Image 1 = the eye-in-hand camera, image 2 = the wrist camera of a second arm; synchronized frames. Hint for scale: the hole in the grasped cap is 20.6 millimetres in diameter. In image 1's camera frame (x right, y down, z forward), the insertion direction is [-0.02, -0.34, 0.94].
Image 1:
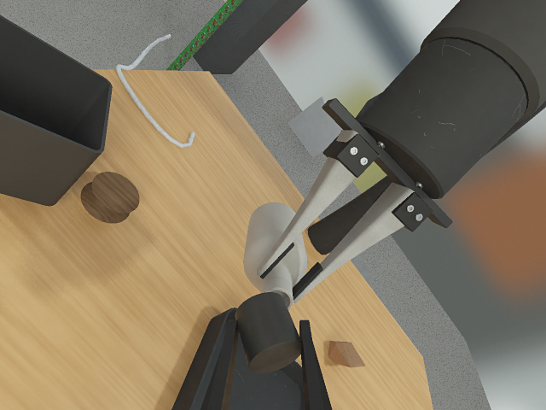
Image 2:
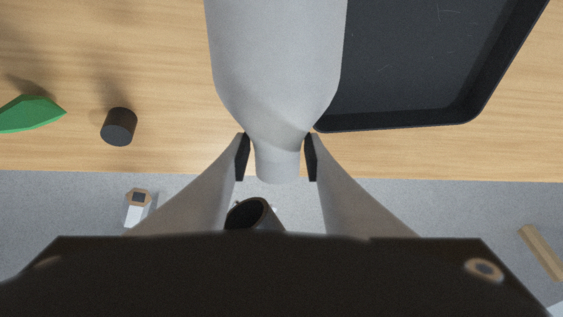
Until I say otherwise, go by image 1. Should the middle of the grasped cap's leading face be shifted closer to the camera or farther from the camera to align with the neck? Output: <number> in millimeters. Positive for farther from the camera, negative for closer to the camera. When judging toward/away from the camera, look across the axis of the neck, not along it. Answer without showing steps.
13.5
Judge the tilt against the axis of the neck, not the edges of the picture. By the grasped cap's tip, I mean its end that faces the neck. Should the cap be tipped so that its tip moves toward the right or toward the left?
Its tip should move toward the right.
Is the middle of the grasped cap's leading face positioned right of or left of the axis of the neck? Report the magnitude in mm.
left, 9.0 mm
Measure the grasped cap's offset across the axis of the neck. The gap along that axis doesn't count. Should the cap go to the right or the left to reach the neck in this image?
The right
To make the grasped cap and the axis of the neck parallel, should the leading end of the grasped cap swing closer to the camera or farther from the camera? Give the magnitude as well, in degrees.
farther, 18°
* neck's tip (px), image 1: [276, 301]
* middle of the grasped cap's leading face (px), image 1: [259, 308]
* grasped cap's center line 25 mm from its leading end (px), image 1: [276, 357]
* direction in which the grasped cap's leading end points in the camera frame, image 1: [-0.33, -0.59, 0.74]
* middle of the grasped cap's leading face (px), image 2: [244, 216]
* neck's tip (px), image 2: [277, 172]
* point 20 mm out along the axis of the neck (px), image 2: [278, 207]
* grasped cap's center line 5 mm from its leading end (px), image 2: [249, 223]
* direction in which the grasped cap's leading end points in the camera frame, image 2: [-0.44, -0.76, -0.48]
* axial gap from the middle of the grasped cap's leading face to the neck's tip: 21.9 mm
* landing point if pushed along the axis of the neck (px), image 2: [240, 177]
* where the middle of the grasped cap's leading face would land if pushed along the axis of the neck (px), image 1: [261, 282]
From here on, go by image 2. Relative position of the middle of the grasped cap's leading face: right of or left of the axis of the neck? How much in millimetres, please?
left, 16.0 mm
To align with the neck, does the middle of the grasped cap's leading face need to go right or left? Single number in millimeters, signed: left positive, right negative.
-16.0
